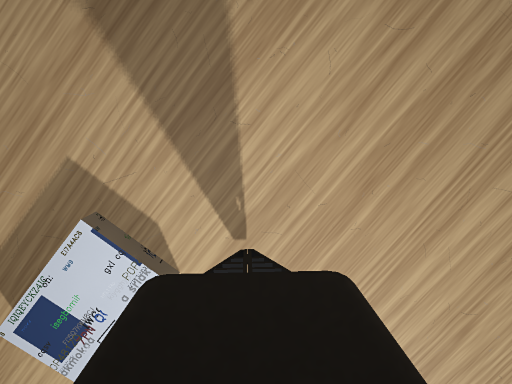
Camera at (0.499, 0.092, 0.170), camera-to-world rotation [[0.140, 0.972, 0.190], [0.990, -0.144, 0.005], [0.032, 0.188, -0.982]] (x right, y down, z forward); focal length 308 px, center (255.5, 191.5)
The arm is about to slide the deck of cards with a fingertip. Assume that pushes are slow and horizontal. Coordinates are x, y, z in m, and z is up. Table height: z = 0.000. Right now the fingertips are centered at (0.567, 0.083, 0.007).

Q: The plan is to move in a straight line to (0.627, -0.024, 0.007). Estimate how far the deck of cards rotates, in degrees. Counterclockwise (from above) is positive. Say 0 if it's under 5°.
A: -10
